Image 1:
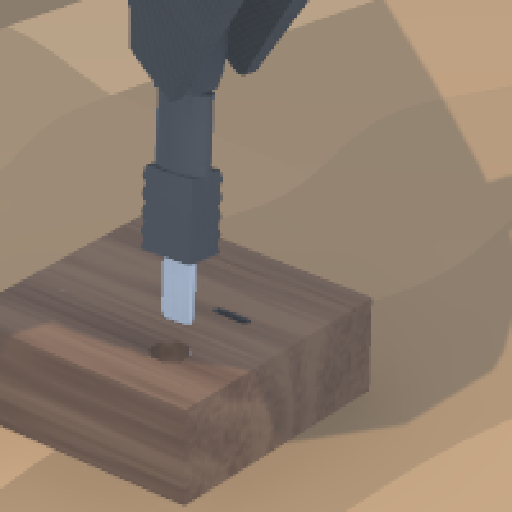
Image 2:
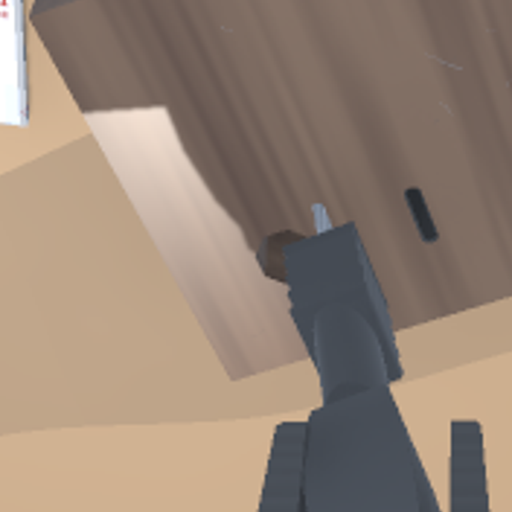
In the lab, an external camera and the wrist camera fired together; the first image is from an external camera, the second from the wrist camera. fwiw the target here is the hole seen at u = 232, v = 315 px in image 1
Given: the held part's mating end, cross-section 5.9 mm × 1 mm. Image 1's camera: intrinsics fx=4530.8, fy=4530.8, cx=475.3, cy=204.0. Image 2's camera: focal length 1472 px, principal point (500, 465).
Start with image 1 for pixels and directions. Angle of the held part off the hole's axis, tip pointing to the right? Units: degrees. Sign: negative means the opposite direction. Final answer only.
-1
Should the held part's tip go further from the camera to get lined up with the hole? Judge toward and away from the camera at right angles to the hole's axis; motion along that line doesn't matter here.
yes
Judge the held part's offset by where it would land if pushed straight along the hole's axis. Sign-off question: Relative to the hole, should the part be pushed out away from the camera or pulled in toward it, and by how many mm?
Out away from the camera, 5 mm
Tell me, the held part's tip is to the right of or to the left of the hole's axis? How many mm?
left, 8 mm
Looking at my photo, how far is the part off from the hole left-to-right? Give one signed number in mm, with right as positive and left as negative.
-8 mm
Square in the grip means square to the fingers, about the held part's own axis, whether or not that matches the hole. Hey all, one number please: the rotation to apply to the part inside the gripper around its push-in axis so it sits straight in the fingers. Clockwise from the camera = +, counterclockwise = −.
17°
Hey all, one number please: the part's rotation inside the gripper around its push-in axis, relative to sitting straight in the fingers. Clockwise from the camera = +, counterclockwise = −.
-17°
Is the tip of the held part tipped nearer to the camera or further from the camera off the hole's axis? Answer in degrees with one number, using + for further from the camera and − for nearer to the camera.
-7
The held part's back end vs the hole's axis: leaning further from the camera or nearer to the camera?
further
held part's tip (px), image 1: (177, 320)
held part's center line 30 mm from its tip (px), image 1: (184, 129)
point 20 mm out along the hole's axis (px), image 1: (233, 197)
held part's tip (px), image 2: (326, 224)
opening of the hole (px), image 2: (421, 215)
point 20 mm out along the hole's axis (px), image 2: (431, 333)
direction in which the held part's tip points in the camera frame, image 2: [-0.17, -0.58, 0.80]
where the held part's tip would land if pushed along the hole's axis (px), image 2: (326, 215)
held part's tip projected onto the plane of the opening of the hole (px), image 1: (177, 330)
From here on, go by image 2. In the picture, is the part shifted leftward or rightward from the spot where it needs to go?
It's shifted leftward.
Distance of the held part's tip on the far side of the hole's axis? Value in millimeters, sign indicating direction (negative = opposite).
0
